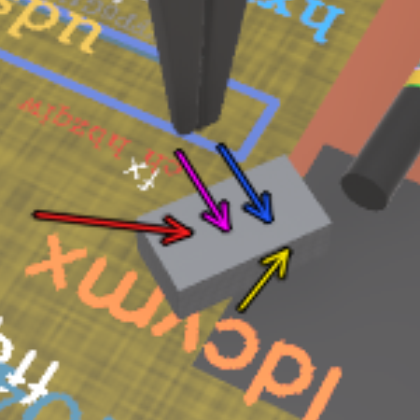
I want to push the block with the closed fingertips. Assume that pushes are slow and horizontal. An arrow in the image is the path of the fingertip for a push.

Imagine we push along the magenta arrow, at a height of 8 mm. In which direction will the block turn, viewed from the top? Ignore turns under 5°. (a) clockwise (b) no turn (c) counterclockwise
b

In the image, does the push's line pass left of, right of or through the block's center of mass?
Through it

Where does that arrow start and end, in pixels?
From [178, 152] to [226, 228]
